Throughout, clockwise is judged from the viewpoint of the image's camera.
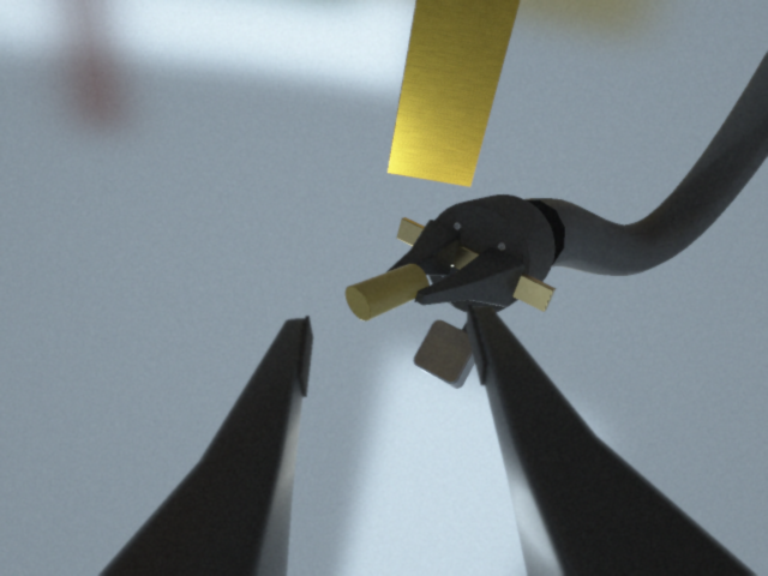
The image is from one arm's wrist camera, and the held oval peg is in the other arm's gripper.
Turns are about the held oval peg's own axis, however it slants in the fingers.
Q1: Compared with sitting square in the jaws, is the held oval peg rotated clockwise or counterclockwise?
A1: Clockwise
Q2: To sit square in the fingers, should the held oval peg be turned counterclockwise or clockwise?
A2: Counterclockwise
